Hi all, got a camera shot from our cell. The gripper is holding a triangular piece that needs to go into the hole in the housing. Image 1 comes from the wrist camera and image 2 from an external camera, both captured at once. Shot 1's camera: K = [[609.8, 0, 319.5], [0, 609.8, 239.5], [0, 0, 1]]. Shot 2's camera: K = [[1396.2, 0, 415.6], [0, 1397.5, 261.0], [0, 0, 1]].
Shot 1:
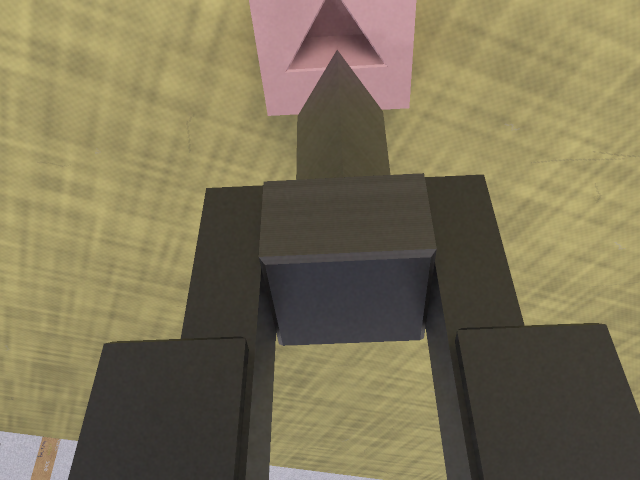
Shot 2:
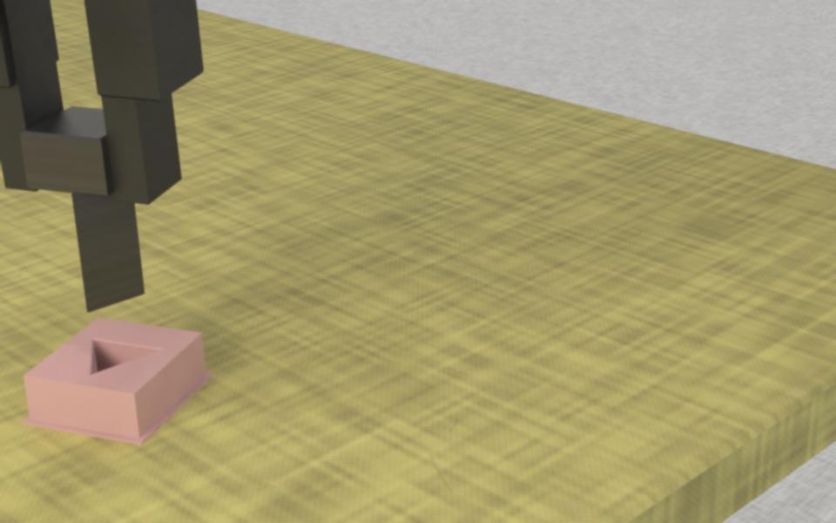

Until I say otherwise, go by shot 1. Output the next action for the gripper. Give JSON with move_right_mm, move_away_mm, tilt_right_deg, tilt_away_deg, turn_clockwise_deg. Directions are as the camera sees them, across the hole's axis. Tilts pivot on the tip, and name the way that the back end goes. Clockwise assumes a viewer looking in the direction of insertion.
{"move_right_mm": -0.6, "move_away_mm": -0.1, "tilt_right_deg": 0, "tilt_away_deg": 0, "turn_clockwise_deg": 0}
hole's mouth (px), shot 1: [334, 43]
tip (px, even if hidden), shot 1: [339, 92]
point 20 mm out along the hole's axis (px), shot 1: [336, 88]
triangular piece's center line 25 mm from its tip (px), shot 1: [342, 160]
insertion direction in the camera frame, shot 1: [-0.01, -0.78, 0.63]
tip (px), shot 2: [107, 298]
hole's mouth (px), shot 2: [115, 353]
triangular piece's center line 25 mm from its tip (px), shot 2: [99, 232]
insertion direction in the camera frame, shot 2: [0.02, 0.92, 0.40]
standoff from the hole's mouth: 21.3 mm
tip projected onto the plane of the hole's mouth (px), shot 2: [113, 353]
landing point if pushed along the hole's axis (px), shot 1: [336, 43]
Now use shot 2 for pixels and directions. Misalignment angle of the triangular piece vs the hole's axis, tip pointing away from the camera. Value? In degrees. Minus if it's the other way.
0
